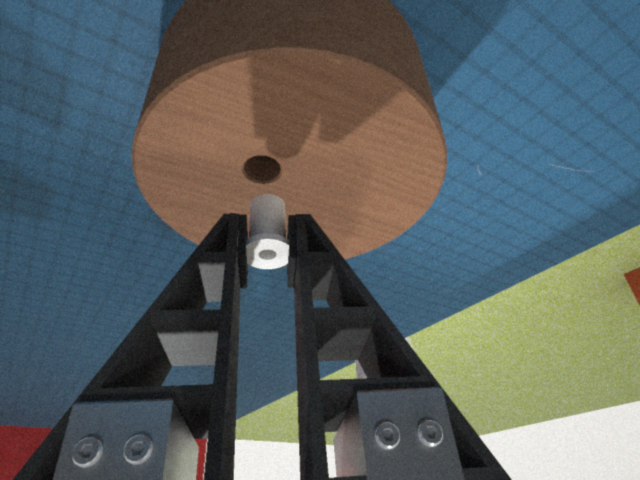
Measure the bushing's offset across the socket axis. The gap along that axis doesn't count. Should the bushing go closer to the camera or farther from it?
Closer

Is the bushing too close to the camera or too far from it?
Too far

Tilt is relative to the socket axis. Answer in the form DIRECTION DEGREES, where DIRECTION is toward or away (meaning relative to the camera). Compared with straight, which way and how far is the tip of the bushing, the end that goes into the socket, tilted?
away 4

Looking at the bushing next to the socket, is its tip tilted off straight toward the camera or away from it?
Its tip is tilted off away from the camera.

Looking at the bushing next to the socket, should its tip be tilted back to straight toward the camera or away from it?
Its tip should be tilted back toward the camera.

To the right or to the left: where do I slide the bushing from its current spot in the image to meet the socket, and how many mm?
To the left, 2.1 mm

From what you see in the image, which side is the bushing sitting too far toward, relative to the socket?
The right

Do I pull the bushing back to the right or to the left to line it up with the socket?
left
